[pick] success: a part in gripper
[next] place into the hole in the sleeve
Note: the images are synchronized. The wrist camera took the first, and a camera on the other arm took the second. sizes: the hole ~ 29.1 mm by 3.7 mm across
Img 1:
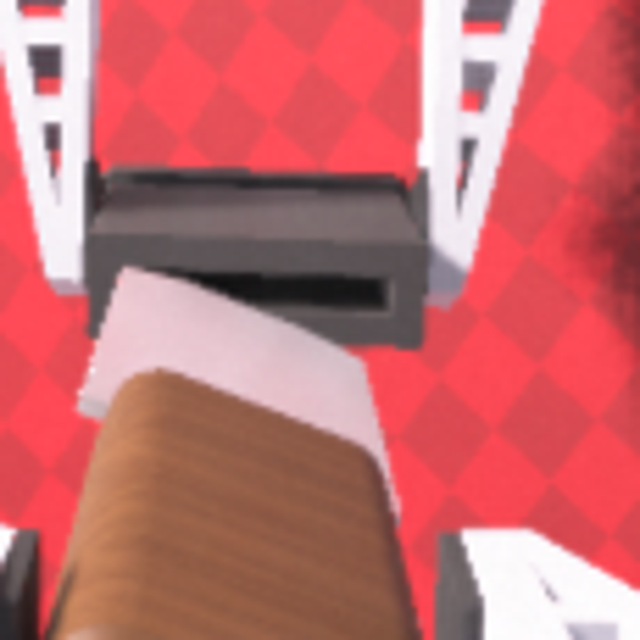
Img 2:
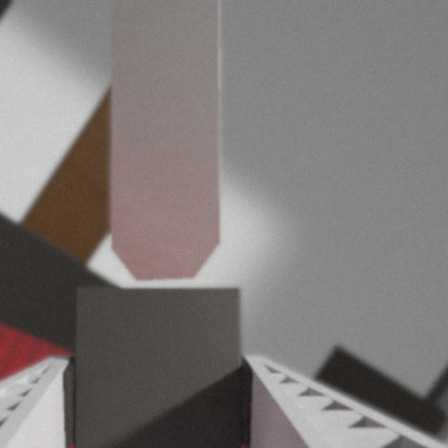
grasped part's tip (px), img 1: (240, 308)
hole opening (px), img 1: (256, 291)
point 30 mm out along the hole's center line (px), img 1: (257, 340)
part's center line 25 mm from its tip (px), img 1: (240, 350)
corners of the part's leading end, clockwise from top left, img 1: (181, 280), (303, 328), (300, 335), (178, 287)
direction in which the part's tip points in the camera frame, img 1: [0.00, -0.20, 0.98]
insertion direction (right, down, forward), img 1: [0.00, -0.20, 0.98]
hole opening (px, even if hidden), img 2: (157, 290)
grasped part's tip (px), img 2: (164, 279)
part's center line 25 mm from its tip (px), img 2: (164, 174)
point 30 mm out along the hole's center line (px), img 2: (157, 162)
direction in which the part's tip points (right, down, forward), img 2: [0.00, 1.00, -0.06]
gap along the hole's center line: 0.3 cm
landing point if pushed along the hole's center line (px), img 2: (164, 291)
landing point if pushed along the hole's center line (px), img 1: (240, 304)
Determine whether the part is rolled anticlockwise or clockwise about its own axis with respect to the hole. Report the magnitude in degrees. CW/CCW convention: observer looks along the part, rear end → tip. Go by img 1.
20° clockwise
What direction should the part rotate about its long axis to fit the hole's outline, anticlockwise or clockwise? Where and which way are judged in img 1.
anticlockwise
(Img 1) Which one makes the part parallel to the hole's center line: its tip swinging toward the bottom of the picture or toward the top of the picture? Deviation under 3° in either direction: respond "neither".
neither
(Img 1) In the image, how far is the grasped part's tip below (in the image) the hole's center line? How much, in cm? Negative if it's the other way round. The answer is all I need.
0.1
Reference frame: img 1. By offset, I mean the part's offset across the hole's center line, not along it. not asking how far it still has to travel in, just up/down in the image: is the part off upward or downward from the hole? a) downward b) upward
a
